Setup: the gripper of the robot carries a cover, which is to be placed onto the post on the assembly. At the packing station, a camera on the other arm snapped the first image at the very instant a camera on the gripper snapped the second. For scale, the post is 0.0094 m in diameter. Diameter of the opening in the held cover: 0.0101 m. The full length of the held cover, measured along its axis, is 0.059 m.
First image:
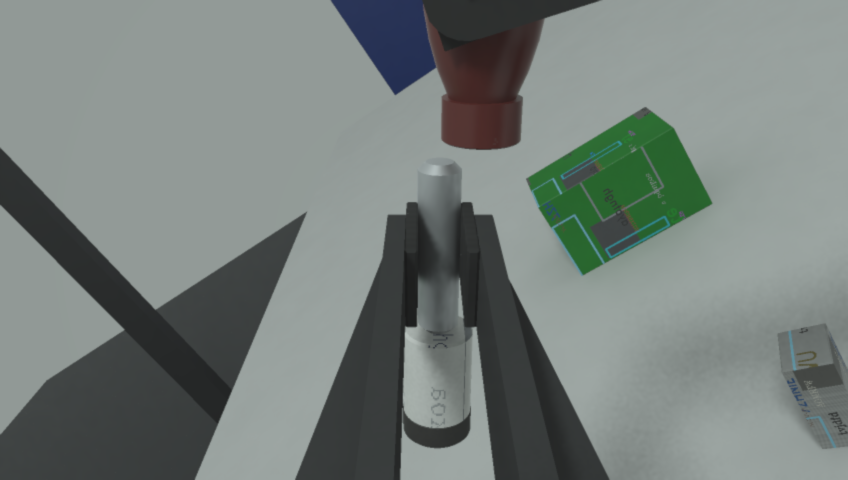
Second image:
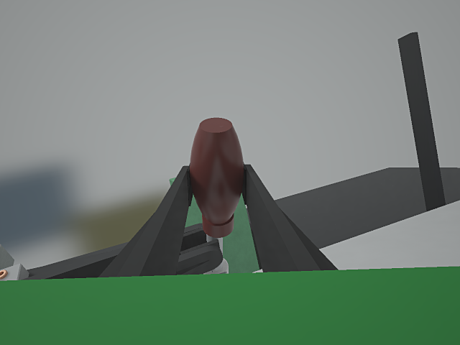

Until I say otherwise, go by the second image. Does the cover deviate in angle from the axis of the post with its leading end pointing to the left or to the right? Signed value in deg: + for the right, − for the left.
0

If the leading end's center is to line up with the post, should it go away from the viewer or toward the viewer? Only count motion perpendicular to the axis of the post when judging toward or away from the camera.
away

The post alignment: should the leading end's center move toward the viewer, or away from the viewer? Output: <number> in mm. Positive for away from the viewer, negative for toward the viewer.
+8.1
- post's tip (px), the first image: (439,161)
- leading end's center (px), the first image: (480,140)
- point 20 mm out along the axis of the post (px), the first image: (441,64)
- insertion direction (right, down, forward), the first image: [0.00, 0.92, 0.39]
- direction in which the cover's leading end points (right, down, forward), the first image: [0.00, 0.92, 0.39]
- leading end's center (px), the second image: (218,226)
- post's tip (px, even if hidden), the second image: (214,221)
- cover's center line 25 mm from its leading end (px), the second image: (217,189)
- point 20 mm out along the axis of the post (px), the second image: (213,194)
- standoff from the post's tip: 4.7 mm
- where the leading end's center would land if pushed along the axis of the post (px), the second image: (218,232)
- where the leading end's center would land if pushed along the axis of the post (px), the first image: (479,162)
